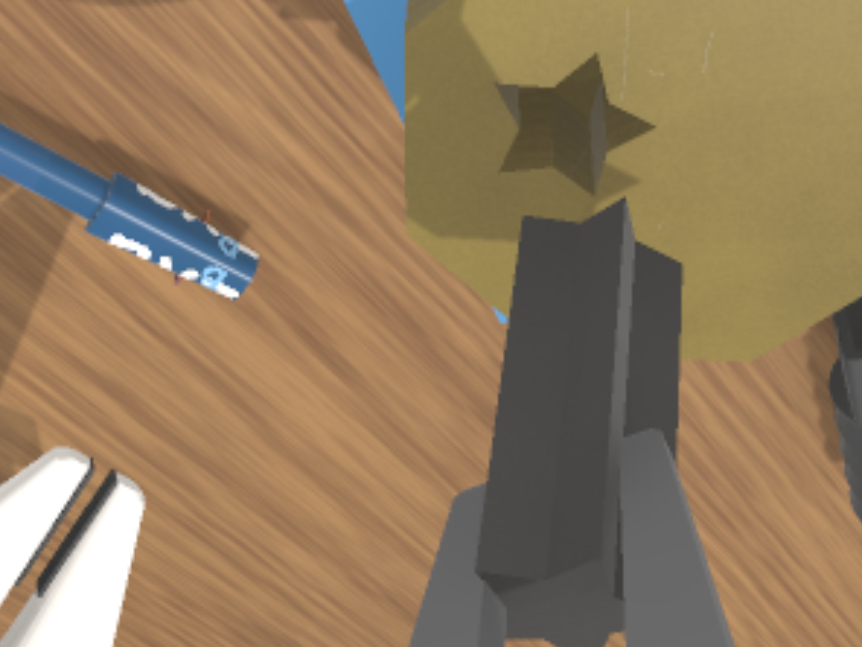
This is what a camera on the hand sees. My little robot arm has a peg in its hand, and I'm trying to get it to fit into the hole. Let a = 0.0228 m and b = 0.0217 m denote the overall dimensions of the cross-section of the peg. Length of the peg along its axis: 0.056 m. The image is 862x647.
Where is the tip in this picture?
(594, 258)
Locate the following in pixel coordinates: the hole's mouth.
(568, 128)
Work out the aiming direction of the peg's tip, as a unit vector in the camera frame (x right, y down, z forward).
[0.07, -0.79, 0.61]
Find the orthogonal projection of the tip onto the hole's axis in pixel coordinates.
(571, 195)
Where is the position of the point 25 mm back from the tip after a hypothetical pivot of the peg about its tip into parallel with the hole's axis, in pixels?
(602, 388)
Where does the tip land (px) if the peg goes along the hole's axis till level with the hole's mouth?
(590, 191)
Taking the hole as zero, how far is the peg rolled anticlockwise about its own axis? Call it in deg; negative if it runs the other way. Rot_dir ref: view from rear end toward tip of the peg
-1
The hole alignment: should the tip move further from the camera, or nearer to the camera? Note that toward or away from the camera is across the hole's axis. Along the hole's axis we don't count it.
nearer
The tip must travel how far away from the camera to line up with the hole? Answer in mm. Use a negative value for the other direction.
-11
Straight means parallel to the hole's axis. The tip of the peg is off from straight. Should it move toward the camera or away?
away
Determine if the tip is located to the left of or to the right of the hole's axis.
right
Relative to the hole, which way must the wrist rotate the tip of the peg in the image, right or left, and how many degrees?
Left, 6 degrees
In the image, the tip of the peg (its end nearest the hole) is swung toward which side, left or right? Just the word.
right
